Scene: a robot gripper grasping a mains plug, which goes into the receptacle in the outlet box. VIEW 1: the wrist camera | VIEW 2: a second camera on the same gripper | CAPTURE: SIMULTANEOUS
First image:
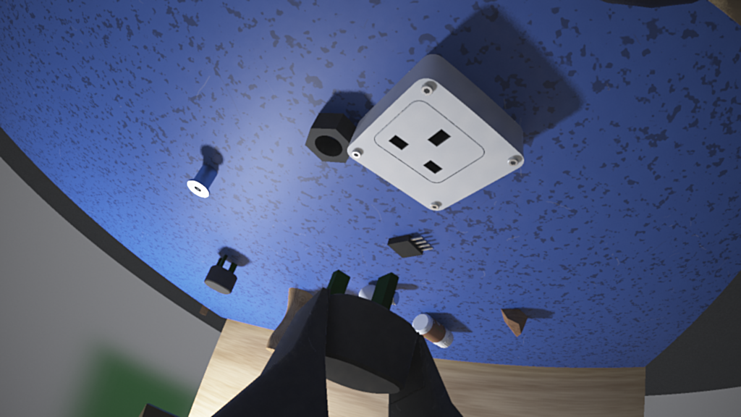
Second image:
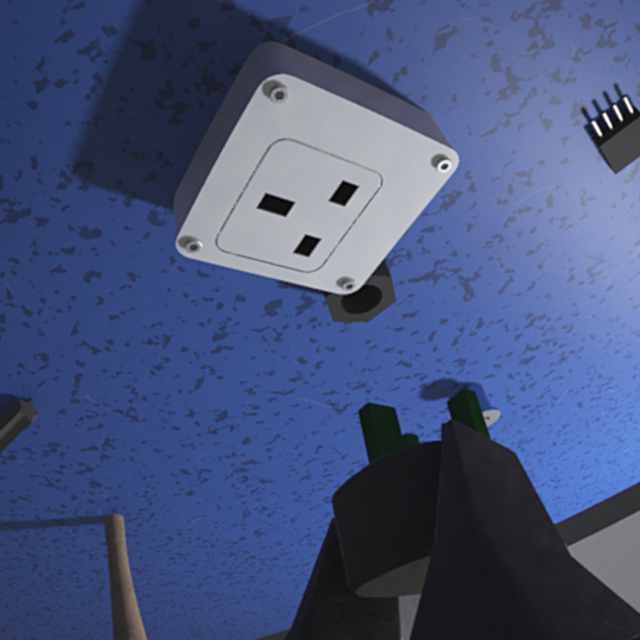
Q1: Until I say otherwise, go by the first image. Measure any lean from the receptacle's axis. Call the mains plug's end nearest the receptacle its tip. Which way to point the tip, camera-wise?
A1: Toward the camera.
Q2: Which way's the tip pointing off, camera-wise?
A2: Away from the camera.
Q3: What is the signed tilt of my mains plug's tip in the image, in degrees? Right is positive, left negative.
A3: 2°
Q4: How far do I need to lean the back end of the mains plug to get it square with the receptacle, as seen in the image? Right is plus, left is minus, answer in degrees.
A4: 2°
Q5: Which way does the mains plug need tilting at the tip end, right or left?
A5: Left
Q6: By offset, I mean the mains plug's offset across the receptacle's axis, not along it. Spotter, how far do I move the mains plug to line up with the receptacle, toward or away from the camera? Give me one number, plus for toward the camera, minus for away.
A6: +11.1 mm
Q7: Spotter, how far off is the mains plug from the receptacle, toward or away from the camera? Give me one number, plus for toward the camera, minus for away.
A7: -11.1 mm
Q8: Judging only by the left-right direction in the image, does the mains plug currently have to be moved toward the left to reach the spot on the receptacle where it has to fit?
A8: No
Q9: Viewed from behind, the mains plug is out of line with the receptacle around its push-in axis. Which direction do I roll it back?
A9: Counterclockwise
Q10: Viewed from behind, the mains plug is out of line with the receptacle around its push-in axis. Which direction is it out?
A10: Clockwise
